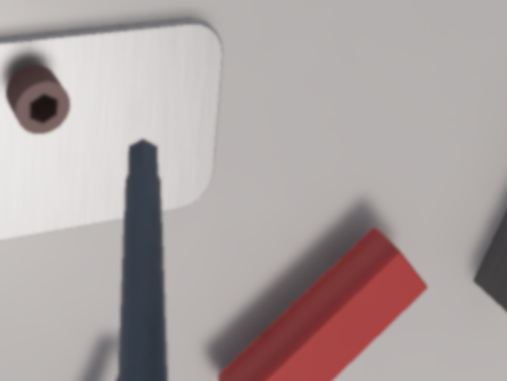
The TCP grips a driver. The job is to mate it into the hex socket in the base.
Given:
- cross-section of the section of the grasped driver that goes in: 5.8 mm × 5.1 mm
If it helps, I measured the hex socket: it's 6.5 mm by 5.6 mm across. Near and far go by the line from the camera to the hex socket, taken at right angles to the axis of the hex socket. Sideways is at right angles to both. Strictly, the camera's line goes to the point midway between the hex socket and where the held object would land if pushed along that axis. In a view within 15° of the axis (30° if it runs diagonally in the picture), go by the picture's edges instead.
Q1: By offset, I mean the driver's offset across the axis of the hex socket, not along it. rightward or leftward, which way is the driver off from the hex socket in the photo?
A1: rightward

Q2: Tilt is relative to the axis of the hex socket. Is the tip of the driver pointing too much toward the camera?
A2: No

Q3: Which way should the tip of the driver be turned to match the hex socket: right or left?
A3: Left
